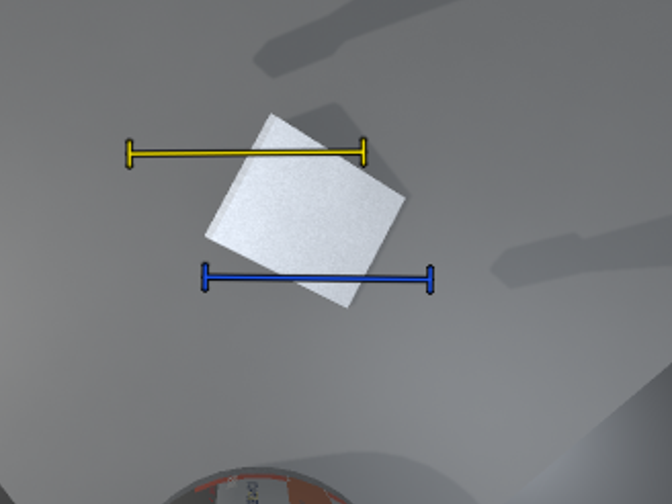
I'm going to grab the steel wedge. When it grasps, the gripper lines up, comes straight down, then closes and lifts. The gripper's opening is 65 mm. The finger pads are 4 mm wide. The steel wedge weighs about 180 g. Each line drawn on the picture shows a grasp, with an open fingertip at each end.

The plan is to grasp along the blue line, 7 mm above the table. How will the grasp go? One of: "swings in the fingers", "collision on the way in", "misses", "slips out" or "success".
slips out
